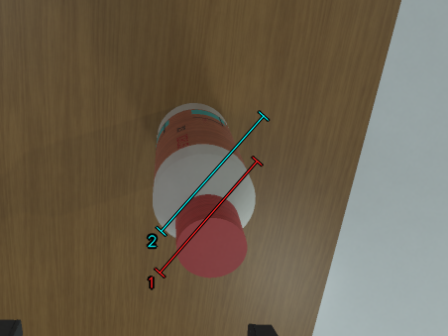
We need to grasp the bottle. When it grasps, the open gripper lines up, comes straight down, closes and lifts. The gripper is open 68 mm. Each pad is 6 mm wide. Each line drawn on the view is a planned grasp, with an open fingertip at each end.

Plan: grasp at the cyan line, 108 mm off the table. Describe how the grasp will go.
A finger catches its edge, and pushes it aside.
